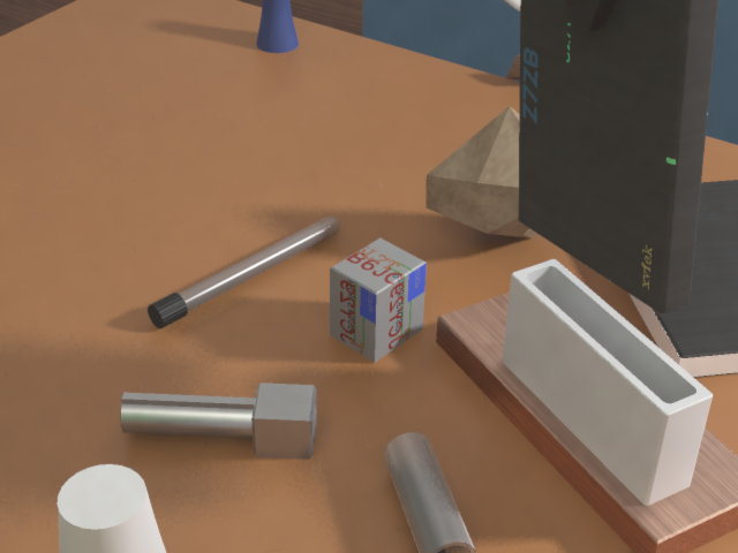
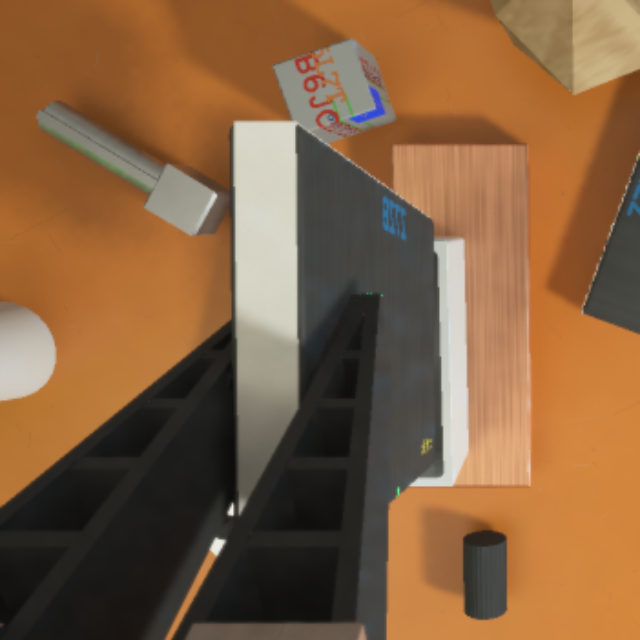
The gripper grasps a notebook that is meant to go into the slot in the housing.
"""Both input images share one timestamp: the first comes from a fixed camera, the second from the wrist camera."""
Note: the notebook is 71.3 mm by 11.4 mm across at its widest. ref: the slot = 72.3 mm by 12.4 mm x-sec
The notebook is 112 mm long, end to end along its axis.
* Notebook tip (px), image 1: x=598, y=259
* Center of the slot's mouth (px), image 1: x=605, y=329
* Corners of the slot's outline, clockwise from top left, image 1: x=522, y=275, x=552, y=264, x=699, y=391, x=667, y=405
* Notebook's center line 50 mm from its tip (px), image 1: x=605, y=109
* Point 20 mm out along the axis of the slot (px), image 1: x=614, y=278
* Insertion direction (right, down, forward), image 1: [-0.02, 0.80, 0.59]
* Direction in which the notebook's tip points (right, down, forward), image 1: [0.06, 0.86, 0.50]
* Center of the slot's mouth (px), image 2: x=421, y=366
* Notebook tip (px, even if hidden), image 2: x=414, y=342
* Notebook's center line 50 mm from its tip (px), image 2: x=370, y=346
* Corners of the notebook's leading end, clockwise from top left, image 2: x=396, y=218, x=431, y=218, x=433, y=464, x=397, y=464
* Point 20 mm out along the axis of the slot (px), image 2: x=408, y=378
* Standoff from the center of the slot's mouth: 19.7 mm
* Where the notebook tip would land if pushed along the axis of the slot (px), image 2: x=426, y=333
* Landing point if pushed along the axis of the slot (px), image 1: x=590, y=309

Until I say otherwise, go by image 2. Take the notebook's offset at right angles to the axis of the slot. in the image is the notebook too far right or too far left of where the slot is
too far right

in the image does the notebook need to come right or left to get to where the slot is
left

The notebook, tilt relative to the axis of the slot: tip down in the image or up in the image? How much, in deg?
Down, 7 degrees

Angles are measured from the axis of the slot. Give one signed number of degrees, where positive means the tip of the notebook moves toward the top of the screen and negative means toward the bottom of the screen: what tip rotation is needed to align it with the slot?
7

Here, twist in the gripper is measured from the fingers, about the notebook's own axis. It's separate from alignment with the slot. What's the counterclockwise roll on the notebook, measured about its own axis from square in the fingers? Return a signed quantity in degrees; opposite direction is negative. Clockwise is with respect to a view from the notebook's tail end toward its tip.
0

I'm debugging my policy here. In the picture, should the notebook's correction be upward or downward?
Downward

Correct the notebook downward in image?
Yes

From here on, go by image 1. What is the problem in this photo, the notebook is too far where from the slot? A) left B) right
A

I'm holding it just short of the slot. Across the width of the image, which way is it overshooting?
To the left.
